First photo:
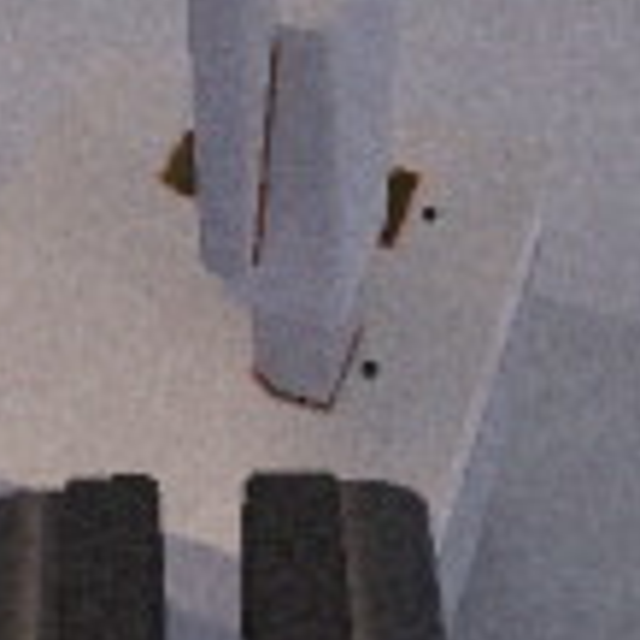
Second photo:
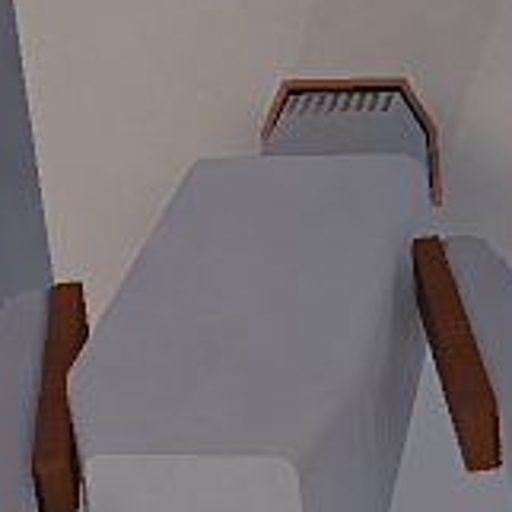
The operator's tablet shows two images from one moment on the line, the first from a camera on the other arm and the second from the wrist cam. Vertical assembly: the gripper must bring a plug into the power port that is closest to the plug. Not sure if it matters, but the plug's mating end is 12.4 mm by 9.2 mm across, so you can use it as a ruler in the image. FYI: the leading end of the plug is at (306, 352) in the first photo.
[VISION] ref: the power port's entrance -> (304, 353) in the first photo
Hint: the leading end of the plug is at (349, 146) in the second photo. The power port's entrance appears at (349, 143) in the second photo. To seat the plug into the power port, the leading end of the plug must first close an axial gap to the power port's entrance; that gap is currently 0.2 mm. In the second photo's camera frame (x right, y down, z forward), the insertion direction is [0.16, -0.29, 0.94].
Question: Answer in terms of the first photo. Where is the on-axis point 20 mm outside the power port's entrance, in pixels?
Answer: (302, 232)
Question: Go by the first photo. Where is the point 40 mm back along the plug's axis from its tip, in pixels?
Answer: (302, 79)
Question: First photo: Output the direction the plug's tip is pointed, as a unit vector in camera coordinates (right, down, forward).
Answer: [0.06, 0.62, 0.78]
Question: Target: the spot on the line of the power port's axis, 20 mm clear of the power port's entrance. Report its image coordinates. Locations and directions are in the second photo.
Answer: (303, 258)
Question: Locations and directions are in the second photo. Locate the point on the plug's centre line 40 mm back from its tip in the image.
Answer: (240, 420)
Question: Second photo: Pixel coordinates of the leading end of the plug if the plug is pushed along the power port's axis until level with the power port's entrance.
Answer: (350, 145)
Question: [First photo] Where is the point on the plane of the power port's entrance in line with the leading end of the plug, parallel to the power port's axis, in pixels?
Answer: (306, 353)
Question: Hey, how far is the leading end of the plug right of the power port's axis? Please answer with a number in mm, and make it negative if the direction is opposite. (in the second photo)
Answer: 0.1
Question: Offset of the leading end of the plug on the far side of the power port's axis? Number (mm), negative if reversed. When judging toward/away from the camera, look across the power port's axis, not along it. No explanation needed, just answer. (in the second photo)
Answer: 0.2
